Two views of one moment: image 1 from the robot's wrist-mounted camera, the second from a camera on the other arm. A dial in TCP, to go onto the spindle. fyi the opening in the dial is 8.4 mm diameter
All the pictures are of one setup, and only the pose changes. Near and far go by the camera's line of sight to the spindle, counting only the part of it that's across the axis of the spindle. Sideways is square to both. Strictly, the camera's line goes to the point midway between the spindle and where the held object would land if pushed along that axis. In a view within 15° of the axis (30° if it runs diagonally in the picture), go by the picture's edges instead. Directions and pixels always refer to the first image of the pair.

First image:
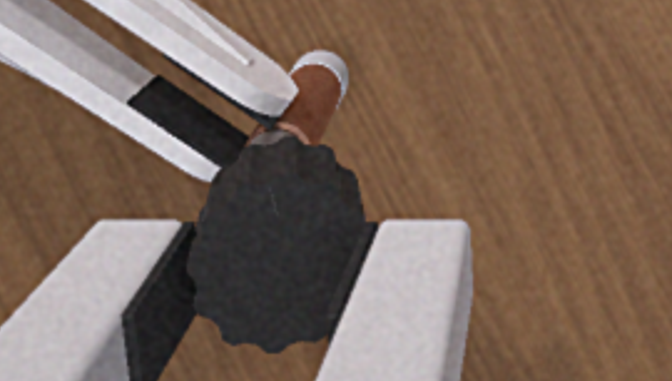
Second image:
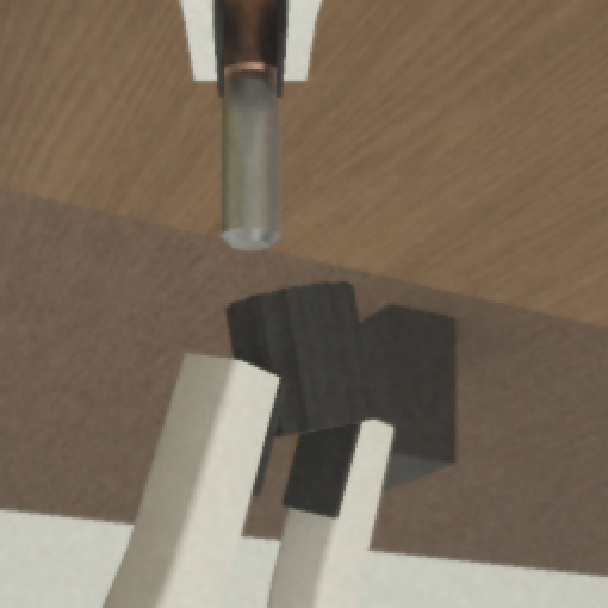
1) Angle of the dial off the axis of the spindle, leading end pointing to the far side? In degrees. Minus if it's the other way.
9

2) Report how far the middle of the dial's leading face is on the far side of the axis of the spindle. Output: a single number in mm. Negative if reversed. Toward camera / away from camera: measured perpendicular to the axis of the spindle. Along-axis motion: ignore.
-4.7
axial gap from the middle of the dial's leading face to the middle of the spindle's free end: 6.4 mm

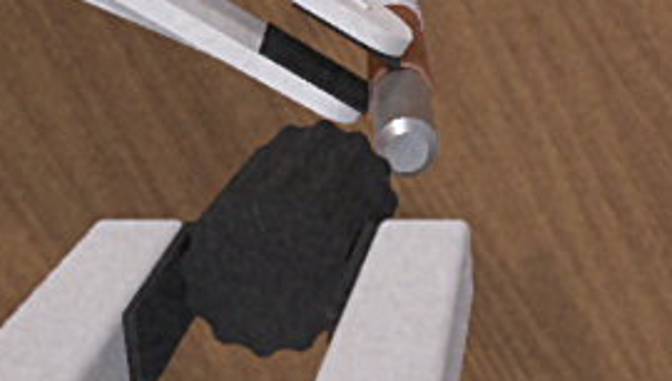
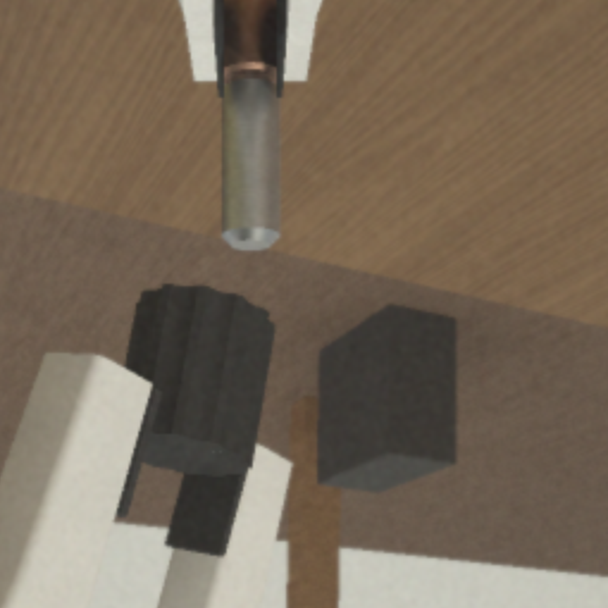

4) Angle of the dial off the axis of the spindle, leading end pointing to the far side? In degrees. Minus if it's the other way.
-1

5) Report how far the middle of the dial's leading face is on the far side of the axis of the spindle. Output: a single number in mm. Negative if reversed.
-0.3
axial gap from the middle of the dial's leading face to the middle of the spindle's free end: 11.4 mm

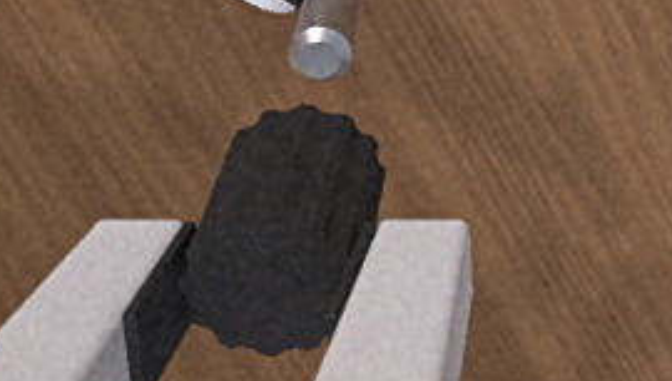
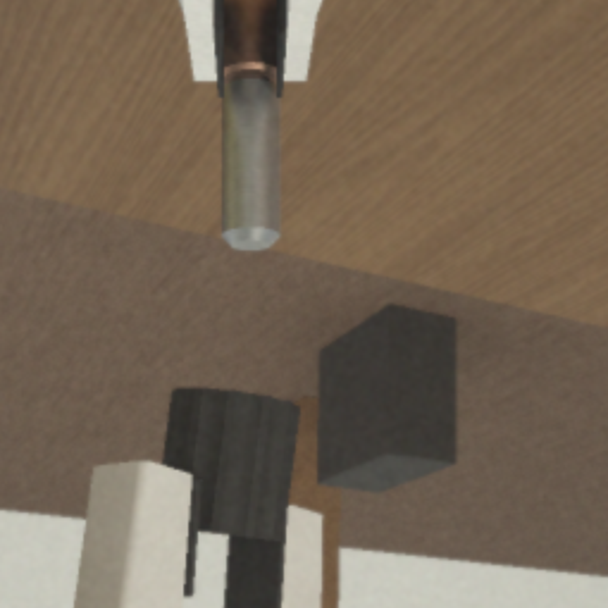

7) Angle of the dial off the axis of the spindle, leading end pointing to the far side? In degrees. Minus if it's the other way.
-7

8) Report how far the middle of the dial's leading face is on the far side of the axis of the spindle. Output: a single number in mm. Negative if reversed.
2.9
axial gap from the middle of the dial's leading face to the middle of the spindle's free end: 20.8 mm

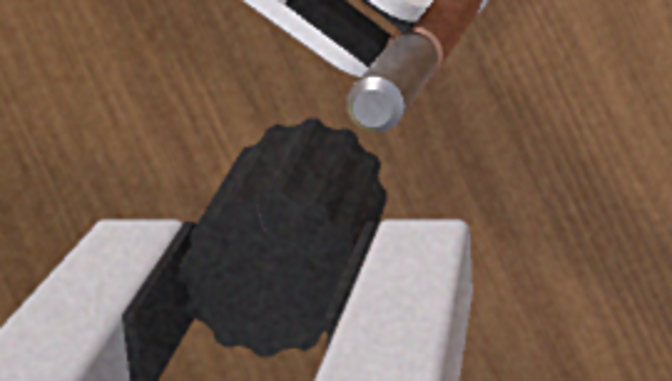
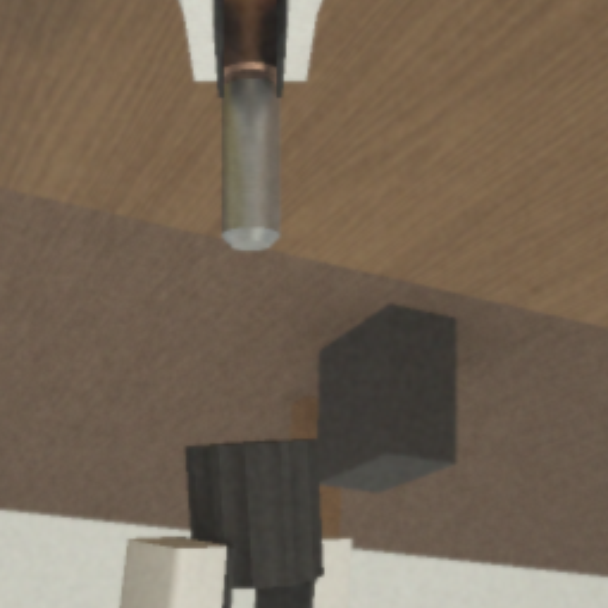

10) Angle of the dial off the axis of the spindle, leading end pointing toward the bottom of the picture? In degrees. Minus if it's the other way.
-1

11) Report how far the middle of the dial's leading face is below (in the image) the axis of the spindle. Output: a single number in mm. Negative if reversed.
0.0
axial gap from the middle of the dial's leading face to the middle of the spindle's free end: 27.2 mm
